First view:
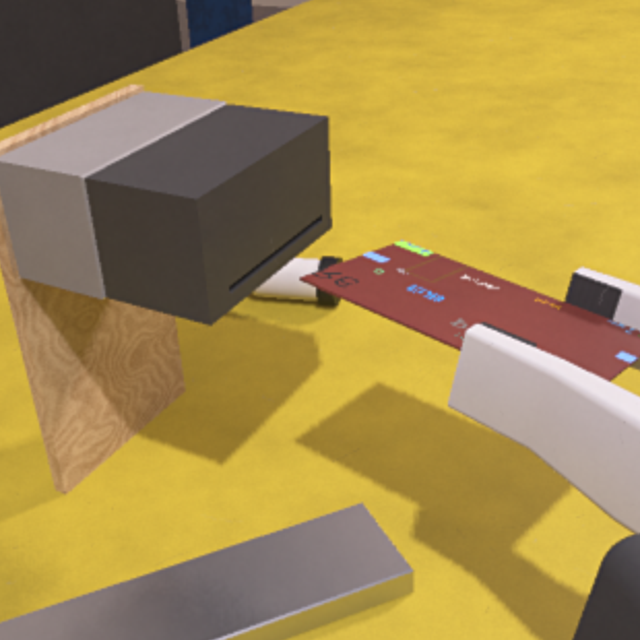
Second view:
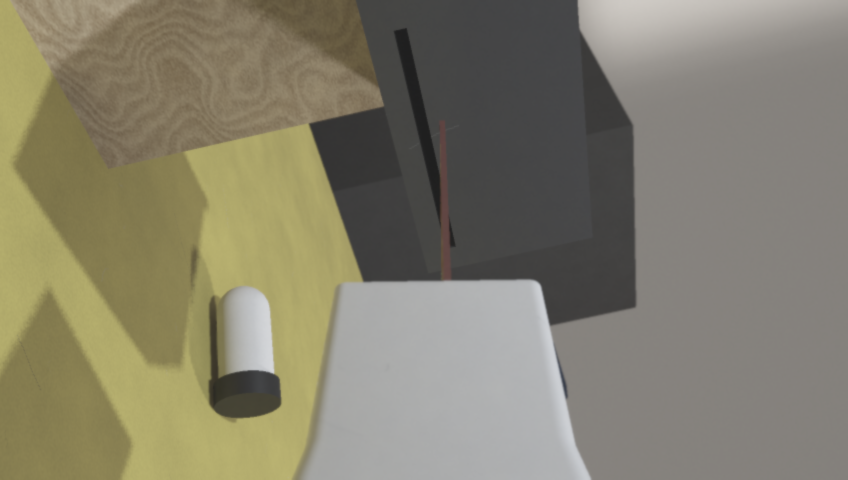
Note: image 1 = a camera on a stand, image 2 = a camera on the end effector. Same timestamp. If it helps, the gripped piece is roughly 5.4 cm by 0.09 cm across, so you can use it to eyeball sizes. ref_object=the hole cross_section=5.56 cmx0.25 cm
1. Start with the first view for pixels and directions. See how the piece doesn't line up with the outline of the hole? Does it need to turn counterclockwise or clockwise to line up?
counterclockwise
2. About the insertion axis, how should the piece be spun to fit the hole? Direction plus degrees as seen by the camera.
CCW 10°
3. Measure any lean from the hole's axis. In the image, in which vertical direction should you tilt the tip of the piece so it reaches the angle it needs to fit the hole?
Down
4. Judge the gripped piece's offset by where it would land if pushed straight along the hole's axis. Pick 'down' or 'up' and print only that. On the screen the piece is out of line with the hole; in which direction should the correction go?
down
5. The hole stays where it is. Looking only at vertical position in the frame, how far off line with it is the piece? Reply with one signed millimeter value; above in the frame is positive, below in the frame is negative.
+3 mm
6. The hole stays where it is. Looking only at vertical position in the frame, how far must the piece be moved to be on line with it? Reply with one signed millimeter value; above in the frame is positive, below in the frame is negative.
-3 mm
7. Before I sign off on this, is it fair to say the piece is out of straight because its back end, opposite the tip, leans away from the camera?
No
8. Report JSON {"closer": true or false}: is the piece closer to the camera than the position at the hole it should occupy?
{"closer": false}
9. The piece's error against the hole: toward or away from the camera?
Away
